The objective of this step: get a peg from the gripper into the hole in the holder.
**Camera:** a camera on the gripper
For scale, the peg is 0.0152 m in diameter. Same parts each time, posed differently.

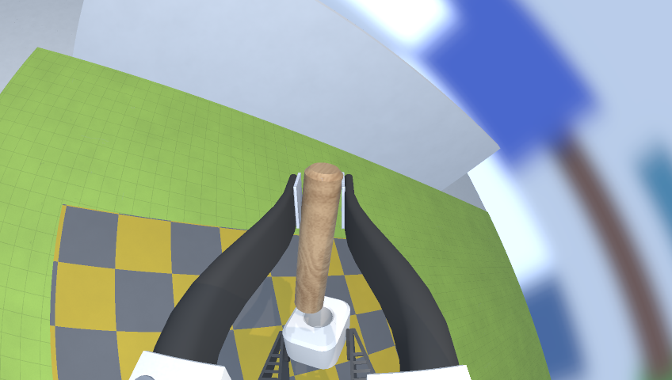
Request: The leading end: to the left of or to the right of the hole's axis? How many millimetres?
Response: Left, 4.7 mm
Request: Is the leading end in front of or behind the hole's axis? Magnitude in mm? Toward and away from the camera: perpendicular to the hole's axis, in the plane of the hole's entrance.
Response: In front, 0.1 mm
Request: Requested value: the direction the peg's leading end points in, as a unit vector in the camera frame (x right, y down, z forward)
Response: [-0.13, 0.88, 0.46]

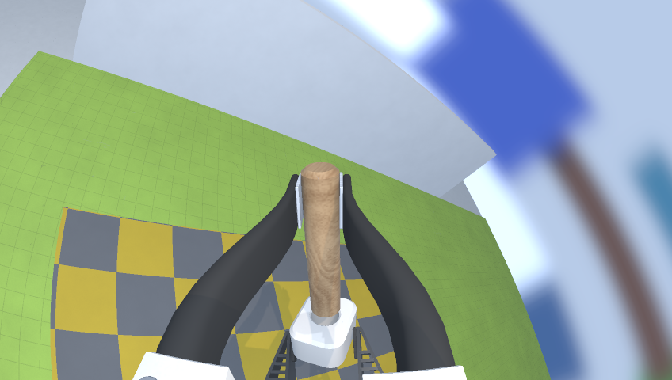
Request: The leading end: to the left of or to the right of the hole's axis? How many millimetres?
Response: Right, 0.5 mm
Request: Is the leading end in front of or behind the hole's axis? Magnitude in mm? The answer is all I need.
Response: In front, 4.4 mm
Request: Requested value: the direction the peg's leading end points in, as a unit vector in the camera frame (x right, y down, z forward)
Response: [0.01, 0.90, 0.43]

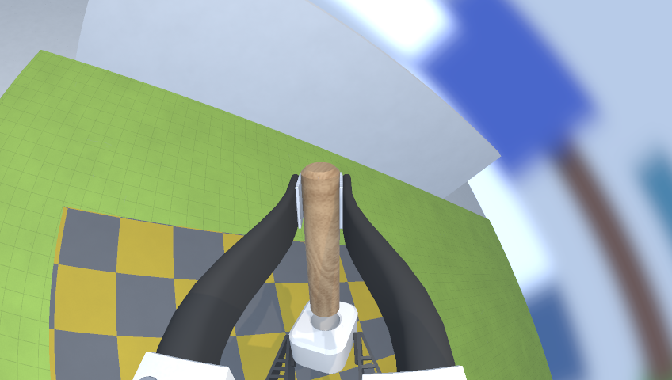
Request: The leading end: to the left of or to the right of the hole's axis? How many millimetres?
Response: 0.0 mm
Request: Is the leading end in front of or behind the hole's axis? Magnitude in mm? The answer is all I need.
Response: 0.0 mm
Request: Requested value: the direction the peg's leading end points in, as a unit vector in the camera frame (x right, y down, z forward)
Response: [0.00, 0.90, 0.43]

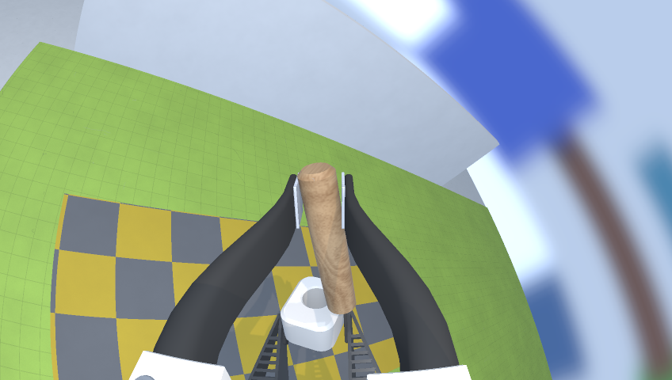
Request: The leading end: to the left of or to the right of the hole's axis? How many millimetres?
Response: Right, 13.8 mm
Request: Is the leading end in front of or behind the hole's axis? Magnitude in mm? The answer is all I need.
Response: In front, 9.6 mm
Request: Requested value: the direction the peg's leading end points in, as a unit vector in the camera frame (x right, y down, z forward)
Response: [0.14, 0.88, 0.45]

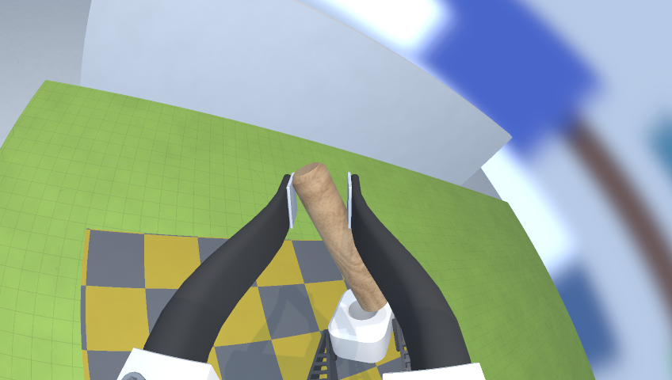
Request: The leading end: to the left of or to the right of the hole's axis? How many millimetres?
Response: Right, 7.0 mm
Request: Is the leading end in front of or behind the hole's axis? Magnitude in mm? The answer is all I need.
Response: In front, 4.5 mm
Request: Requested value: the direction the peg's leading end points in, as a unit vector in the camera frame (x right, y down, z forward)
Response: [0.40, 0.83, 0.38]

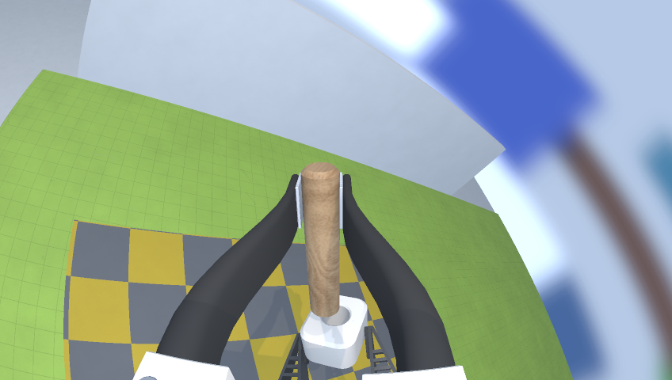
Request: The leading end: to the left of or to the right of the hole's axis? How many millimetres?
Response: Left, 5.2 mm
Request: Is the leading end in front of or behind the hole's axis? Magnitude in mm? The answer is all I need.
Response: In front, 2.5 mm
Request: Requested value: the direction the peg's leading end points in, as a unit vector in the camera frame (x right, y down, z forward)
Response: [0.00, 0.90, 0.43]

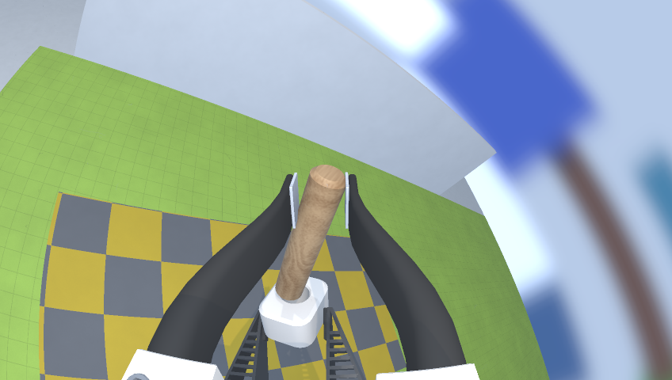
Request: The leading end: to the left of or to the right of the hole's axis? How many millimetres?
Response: Left, 3.8 mm
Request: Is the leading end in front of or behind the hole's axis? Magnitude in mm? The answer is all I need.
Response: In front, 0.4 mm
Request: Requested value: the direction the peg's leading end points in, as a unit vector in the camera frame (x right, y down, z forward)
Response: [-0.31, 0.78, 0.54]

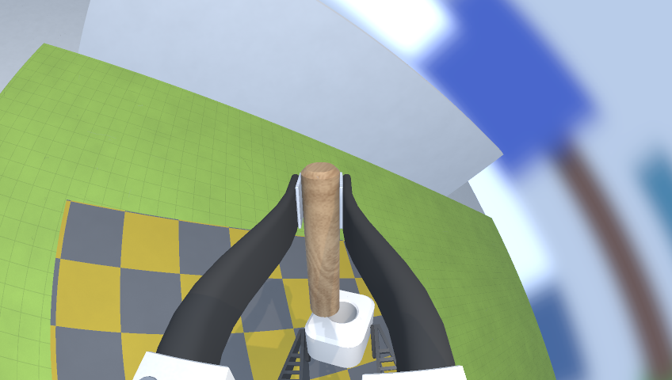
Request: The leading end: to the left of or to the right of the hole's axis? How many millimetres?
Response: Left, 8.9 mm
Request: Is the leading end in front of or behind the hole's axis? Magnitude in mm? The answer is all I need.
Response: Behind, 0.6 mm
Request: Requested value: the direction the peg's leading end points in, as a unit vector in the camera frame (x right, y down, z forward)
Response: [0.00, 0.90, 0.43]
